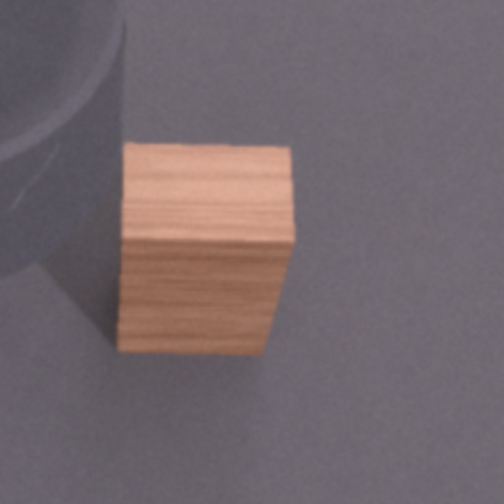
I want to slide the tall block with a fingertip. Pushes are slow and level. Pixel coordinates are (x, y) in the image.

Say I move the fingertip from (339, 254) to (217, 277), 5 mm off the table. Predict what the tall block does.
It slides, and turns counterclockwise by about 10° (seen from above).
